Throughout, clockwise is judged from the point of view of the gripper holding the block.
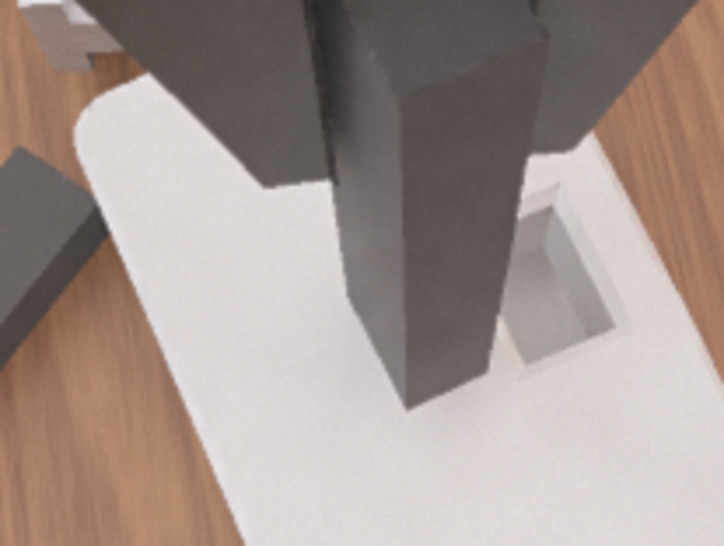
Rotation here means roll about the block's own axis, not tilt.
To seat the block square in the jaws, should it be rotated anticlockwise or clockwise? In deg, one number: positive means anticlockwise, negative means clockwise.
-19
